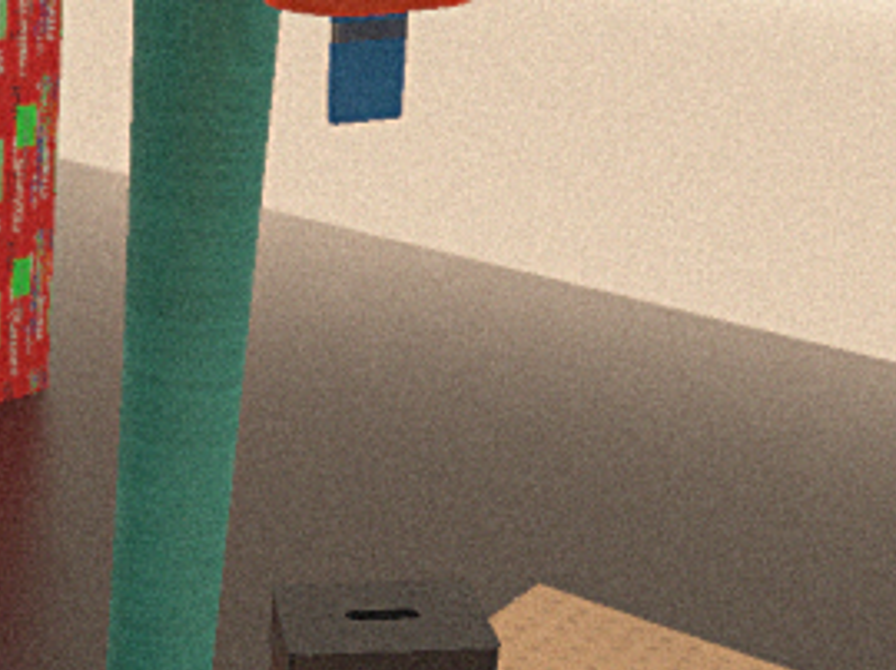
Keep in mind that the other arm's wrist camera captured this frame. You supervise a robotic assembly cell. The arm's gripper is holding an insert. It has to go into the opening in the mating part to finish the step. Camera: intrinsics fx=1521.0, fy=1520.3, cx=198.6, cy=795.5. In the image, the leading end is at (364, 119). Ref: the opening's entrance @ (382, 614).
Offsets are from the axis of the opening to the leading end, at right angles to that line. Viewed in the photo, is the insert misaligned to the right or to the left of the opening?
Left
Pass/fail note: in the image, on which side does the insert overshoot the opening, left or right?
Left
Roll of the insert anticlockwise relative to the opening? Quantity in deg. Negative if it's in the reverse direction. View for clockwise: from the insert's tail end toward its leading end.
+10
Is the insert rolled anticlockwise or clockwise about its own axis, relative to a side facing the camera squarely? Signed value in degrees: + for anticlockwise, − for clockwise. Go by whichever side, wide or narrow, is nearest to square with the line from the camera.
+20
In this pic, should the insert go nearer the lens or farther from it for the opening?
Farther
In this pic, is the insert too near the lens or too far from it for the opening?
Too near
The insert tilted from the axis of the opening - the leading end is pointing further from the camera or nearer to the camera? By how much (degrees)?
7° further
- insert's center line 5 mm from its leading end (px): (368, 41)
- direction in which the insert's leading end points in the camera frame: [0.02, 0.76, 0.65]
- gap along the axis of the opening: 38.3 mm
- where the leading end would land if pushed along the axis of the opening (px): (335, 619)
